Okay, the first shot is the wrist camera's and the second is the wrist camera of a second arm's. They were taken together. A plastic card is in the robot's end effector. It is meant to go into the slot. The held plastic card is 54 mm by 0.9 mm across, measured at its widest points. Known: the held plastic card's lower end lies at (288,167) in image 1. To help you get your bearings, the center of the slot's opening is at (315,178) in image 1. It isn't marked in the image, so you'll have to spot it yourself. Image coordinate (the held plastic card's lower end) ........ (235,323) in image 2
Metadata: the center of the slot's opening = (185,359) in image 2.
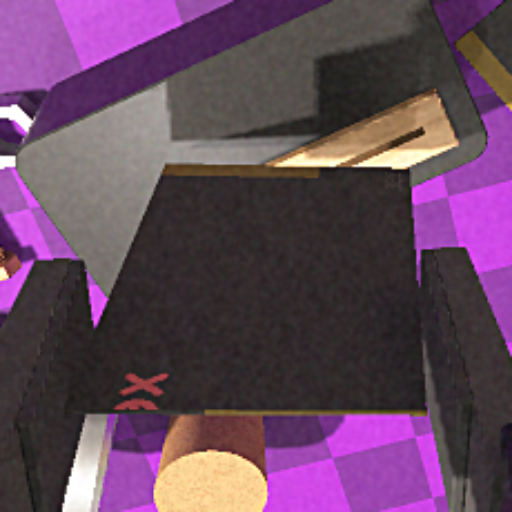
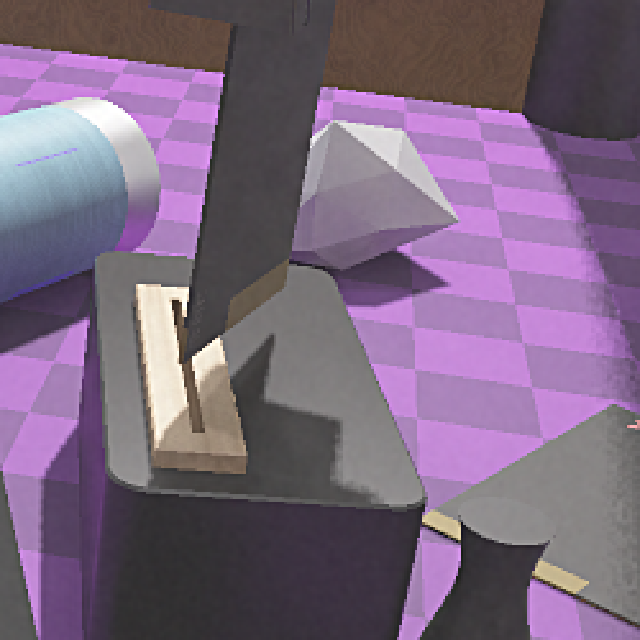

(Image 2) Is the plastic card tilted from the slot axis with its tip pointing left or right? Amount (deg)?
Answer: Left, 2°
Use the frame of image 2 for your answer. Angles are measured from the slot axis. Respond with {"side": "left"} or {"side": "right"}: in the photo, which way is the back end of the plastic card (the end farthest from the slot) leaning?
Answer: {"side": "right"}
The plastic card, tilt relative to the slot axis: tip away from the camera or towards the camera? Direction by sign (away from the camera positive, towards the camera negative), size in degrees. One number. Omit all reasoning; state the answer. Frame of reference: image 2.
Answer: -5
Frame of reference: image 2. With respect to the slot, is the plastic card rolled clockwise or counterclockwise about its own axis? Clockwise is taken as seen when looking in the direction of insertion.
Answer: Clockwise
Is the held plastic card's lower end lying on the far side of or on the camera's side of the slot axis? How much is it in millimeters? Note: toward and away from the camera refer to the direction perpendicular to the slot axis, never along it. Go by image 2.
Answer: Far side, 4.1 mm
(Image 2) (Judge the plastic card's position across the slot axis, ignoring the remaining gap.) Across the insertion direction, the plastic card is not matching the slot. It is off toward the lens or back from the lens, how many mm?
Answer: Back from the lens, 4.1 mm.
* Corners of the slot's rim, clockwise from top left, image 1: (208,222), (421,127), (424,134), (212,228)
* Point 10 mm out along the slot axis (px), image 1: (317,198)
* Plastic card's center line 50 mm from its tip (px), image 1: (268,285)
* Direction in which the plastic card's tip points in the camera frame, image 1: [-0.04, -0.47, 0.88]
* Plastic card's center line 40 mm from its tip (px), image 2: (275,91)
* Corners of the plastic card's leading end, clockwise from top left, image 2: (180,361), (277,289), (282,290), (185,363)
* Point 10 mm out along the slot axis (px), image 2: (192,304)
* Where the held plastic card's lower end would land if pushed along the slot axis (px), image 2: (231,355)
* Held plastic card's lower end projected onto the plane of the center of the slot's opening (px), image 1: (288,155)
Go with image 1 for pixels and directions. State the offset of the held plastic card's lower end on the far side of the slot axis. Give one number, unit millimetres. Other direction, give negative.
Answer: -6.2
